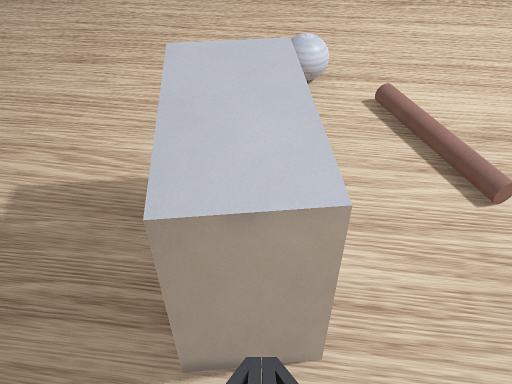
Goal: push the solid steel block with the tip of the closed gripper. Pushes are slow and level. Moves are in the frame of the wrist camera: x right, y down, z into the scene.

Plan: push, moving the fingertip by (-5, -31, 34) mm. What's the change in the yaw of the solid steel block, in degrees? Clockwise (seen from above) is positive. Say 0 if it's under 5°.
0
